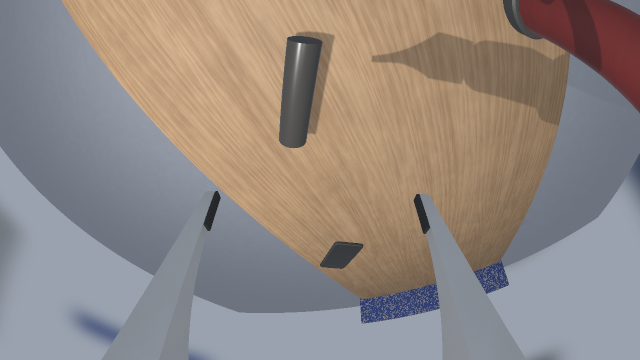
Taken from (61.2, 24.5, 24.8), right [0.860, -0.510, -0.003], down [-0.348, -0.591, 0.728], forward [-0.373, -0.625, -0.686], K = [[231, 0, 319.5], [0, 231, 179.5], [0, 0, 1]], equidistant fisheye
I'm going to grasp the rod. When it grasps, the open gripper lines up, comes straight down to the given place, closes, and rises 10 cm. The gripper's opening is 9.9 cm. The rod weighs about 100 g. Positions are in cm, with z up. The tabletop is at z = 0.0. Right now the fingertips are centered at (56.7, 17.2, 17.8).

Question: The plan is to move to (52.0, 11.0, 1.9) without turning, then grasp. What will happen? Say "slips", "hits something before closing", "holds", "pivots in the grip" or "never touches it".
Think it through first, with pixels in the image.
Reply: Open fingertips: (271, 134) and (352, 135)
Their height above the table: 1.9 cm
Way in: clear.
The fingers overlap it by 1.5 cm from their tips.
Width at the pads: 3.3 cm
Once gripped, the pads press on it about 10° from head-on.
Weight: about 100 g
Center of mass: (297, 94), 5.3 cm horizontally from the middle of where it's gripped
The pads can hold that.
Answer: holds
